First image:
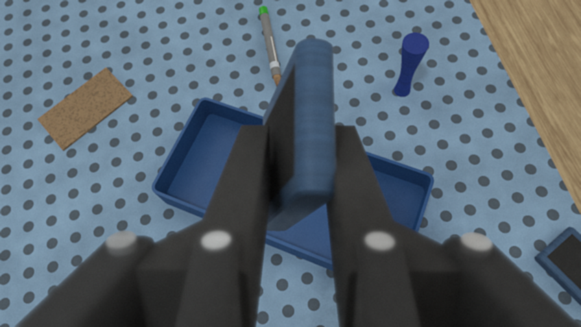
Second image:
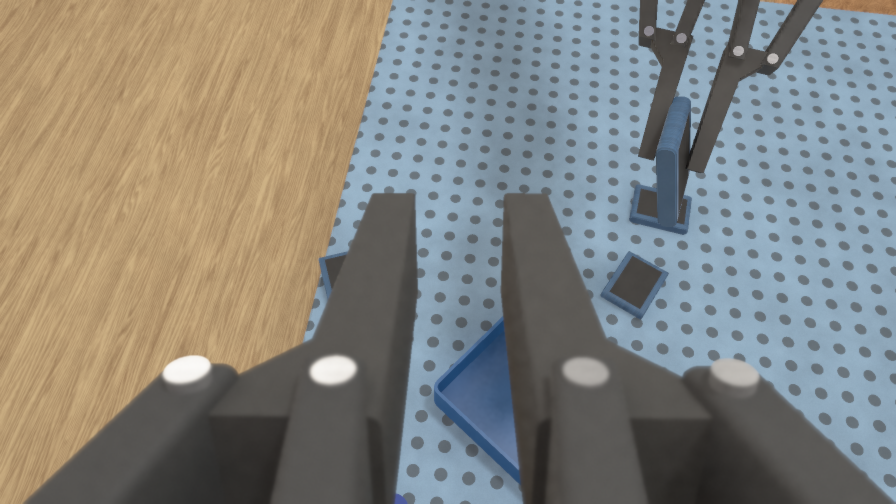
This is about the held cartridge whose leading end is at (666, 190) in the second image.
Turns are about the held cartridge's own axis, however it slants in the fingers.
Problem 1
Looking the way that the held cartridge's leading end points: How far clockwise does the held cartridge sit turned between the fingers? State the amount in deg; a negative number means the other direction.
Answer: +15
